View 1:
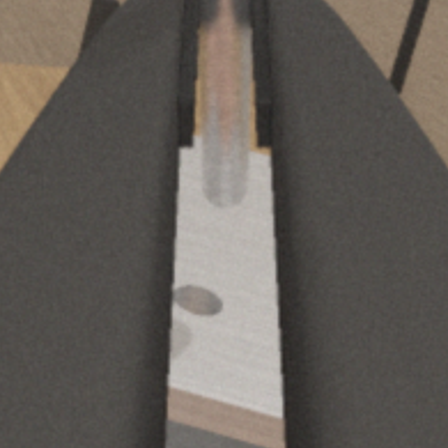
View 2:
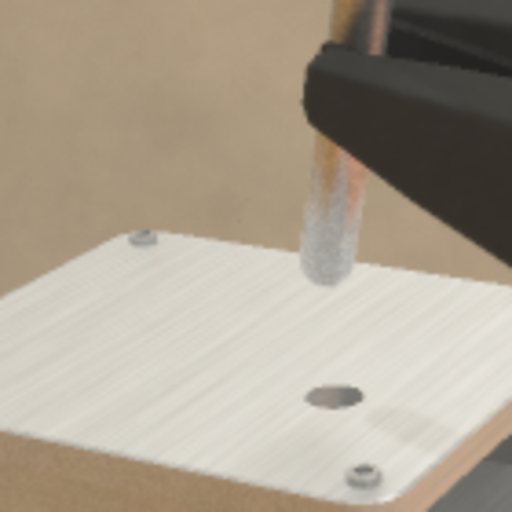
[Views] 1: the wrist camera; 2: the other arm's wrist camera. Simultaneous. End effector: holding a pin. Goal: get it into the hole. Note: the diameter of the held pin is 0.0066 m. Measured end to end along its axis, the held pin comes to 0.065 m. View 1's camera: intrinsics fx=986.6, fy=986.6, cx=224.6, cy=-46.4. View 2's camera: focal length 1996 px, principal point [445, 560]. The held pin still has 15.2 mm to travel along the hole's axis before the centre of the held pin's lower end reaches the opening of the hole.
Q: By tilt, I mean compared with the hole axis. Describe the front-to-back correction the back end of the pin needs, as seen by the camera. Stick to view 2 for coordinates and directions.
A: Leaning away from the camera
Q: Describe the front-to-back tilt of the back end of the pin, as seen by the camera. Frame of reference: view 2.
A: Leaning toward the camera
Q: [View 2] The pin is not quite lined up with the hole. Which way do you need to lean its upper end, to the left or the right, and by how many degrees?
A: To the left, 8°
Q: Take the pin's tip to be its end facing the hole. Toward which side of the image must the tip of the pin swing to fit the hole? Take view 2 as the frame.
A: Right
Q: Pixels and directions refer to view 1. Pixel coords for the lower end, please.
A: [225, 202]
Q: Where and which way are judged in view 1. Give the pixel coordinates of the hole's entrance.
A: [198, 300]
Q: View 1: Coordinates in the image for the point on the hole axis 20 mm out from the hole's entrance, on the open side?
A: [233, 174]
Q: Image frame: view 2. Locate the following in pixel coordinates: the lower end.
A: [324, 280]
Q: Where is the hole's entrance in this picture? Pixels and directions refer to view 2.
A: [334, 396]
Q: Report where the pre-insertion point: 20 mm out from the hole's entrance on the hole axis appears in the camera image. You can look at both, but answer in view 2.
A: [327, 244]
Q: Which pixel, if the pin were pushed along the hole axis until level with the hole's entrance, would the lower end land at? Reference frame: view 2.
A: [329, 395]
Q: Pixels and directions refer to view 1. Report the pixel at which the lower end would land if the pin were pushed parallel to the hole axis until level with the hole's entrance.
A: [198, 297]
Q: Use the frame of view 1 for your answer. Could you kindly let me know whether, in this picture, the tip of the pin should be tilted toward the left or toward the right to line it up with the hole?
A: The tip should be tilted toward the left.
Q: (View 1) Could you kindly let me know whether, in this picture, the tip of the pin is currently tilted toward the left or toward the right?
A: The tip is tilted toward the right.
